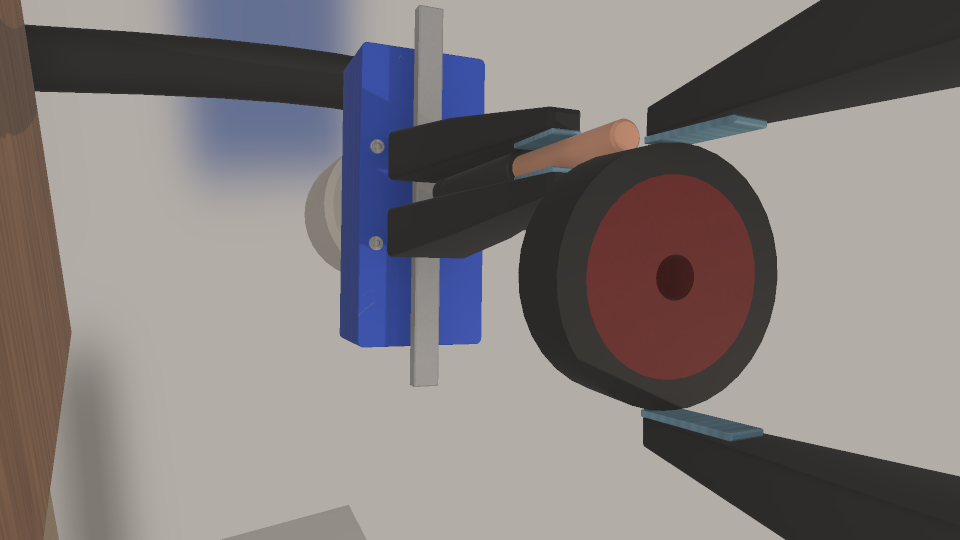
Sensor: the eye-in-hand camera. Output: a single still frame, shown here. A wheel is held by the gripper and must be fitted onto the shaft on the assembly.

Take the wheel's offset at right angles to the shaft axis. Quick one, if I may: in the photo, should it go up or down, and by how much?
Up, 26.3 mm
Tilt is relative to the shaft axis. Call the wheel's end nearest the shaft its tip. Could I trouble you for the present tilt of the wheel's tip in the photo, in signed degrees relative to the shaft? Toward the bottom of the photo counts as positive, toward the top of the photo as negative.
-2.1°
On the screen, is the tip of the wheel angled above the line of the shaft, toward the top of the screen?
Yes
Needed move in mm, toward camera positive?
-6.1 mm
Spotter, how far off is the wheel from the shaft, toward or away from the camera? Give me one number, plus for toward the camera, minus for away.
+6.1 mm
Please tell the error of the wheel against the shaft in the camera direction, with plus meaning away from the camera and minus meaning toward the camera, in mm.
-6.1 mm
